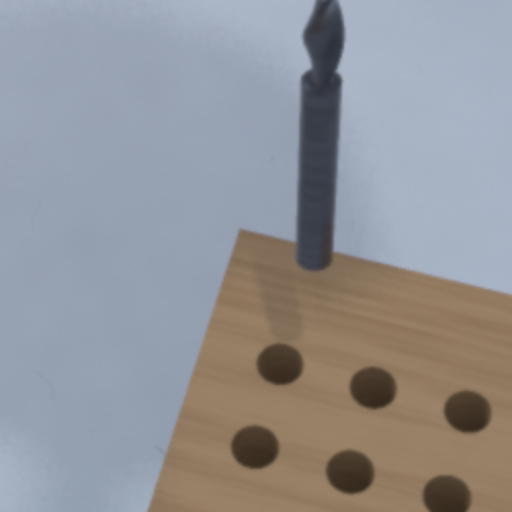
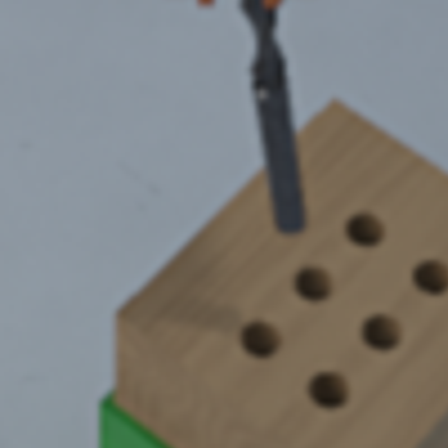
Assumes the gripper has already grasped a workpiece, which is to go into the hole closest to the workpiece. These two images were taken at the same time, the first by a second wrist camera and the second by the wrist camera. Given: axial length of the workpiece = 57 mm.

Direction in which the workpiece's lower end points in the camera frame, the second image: [0.19, 0.52, 0.84]
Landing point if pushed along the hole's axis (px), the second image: [272, 326]
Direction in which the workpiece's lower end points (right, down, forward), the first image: [0.03, 0.63, 0.77]
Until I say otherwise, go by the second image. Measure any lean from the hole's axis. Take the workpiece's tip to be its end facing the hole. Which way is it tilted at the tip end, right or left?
right
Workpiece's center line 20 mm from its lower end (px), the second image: [274, 115]
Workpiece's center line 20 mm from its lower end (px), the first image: [319, 121]
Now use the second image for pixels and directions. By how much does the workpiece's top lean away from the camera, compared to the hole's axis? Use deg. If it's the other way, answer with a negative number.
1.2
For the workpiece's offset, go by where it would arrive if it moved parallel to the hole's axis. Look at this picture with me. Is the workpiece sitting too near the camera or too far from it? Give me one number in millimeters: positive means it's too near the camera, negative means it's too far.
-2 mm
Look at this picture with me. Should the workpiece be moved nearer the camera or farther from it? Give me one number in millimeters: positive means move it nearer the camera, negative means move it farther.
+2 mm
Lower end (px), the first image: [314, 259]
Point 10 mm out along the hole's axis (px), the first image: [284, 322]
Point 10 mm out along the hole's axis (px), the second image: [267, 300]
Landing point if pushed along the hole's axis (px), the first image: [301, 369]
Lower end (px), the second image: [291, 223]
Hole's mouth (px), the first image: [280, 364]
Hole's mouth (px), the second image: [260, 339]
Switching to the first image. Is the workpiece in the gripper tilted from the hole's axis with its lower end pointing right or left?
Right
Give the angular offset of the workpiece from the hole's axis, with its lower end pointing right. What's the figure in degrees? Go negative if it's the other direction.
2.7
